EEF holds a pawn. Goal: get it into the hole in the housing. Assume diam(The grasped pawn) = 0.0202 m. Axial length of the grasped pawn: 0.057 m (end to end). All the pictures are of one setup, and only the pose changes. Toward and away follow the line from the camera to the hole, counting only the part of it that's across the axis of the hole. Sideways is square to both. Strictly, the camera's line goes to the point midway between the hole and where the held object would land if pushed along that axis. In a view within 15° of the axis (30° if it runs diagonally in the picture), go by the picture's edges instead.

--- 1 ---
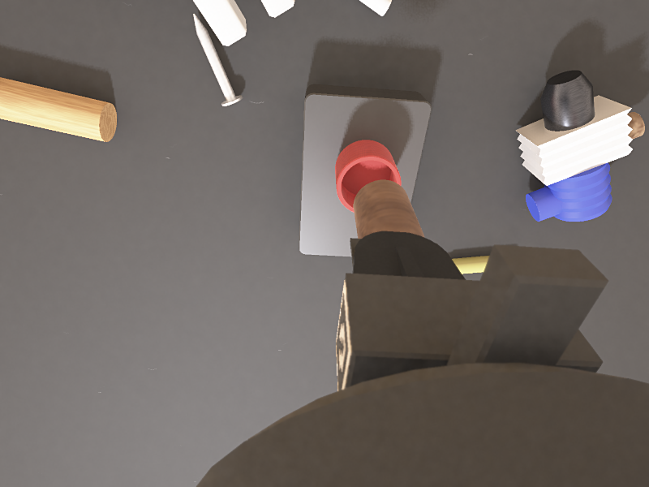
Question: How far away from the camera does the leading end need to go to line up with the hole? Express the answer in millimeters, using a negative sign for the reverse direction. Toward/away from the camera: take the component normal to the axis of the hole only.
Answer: 6
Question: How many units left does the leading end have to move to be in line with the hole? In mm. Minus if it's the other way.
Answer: 3
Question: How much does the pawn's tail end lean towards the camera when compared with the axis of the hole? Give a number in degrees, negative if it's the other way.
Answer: 0
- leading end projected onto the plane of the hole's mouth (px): (372, 173)

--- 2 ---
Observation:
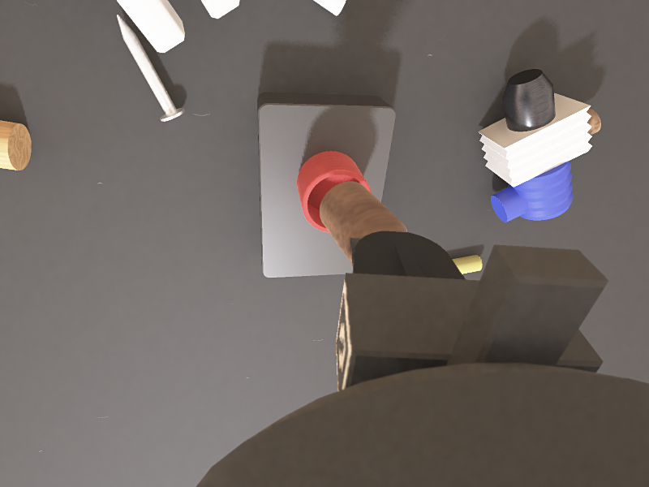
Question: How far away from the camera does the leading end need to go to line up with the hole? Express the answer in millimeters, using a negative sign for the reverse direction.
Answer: 5
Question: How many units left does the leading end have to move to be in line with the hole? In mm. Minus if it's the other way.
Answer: 2
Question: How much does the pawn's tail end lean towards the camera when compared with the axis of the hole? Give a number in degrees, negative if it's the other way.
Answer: -4
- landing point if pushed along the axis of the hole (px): (338, 191)

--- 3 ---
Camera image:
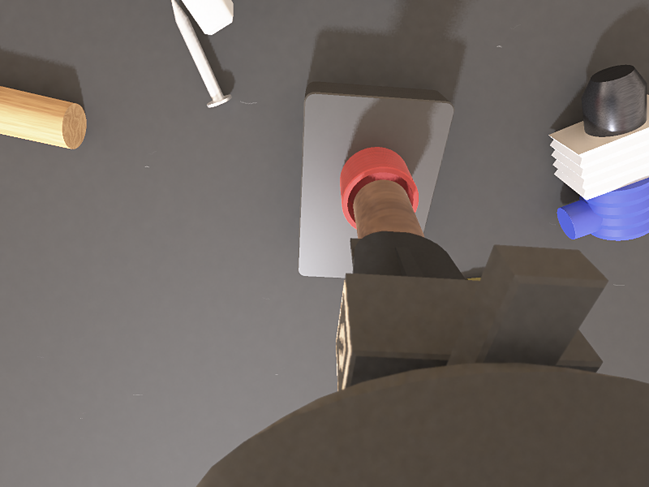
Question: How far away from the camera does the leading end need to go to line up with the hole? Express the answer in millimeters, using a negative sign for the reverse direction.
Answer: 0
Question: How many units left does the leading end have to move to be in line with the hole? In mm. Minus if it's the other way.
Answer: 0
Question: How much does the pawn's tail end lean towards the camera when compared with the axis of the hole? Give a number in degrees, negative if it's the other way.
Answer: 0
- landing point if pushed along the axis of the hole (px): (380, 203)

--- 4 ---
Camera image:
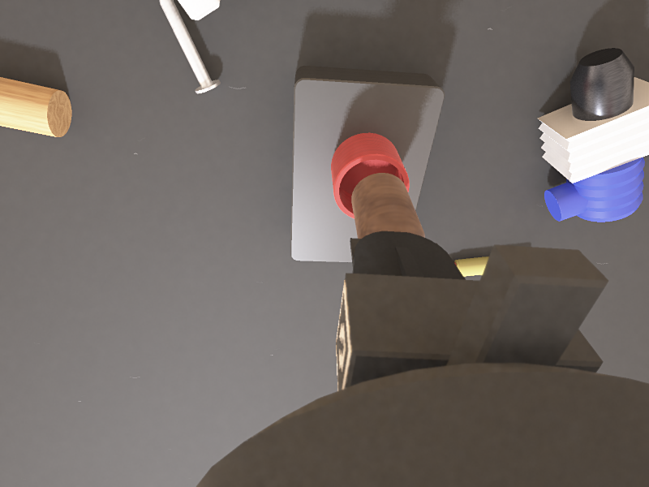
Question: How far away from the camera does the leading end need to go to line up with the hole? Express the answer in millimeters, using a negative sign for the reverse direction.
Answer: -1
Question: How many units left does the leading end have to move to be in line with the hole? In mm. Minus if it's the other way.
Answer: 2
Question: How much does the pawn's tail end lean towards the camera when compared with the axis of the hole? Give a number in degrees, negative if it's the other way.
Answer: 0
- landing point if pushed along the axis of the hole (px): (376, 190)

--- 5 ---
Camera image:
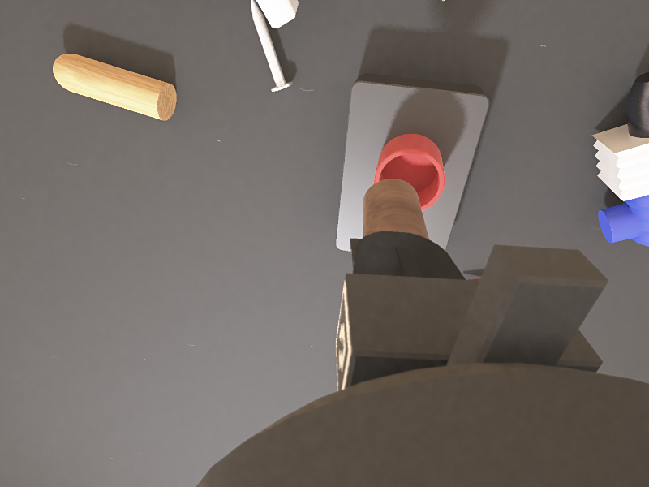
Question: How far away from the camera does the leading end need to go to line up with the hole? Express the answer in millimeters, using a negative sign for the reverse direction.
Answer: 1
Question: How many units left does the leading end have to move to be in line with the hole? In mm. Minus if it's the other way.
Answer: -6
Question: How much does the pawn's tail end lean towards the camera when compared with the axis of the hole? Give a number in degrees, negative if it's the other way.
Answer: -2
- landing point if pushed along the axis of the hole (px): (393, 180)

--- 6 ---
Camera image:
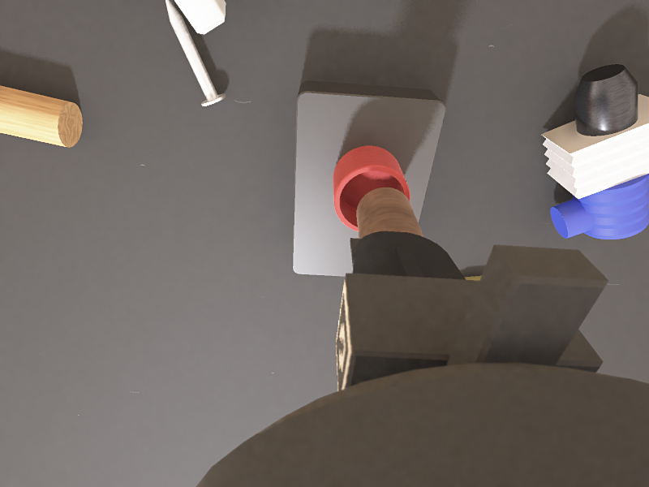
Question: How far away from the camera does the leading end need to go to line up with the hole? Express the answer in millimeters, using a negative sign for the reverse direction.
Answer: -4
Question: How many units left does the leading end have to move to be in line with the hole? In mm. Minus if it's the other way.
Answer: 3
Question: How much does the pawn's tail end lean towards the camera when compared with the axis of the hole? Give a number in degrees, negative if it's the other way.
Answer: 4
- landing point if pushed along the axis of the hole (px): (382, 208)

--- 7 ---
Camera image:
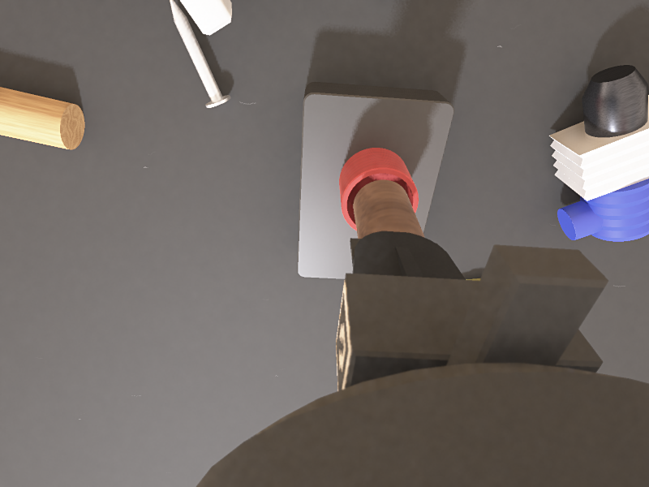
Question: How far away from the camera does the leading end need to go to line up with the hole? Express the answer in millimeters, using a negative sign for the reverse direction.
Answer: 0
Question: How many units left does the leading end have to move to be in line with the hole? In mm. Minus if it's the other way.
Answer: 0
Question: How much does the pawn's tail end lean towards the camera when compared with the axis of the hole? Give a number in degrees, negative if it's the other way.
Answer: 0
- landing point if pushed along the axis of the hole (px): (380, 204)

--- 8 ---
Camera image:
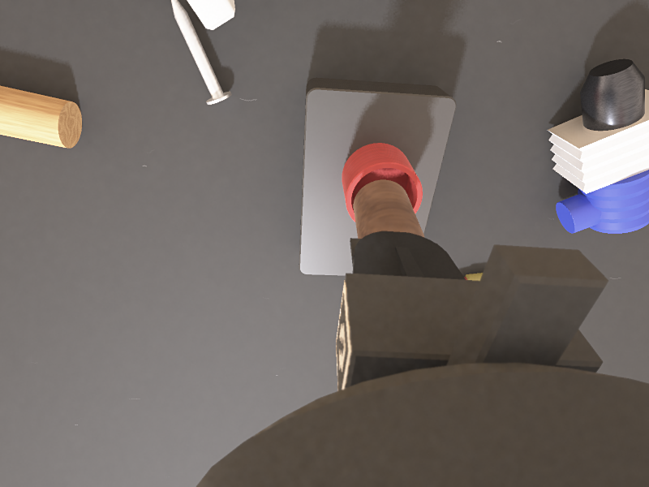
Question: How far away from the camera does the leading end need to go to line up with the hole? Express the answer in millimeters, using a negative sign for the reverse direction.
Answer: -1
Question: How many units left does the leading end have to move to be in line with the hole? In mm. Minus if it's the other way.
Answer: -2
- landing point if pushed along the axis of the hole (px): (380, 202)
